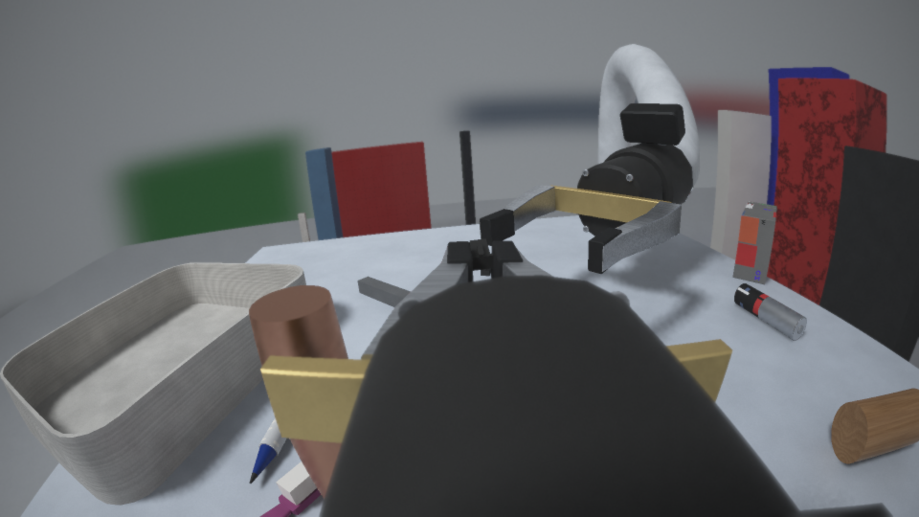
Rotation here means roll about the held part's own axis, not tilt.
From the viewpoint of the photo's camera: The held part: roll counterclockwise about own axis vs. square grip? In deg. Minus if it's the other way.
6
